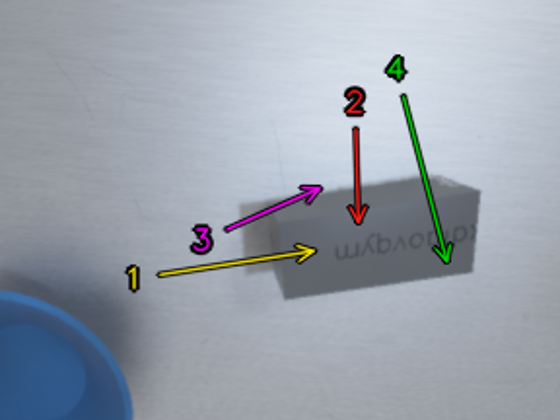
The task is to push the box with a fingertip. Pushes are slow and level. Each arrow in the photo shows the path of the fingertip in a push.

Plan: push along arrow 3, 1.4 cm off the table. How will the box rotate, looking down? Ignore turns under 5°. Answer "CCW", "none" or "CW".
CW
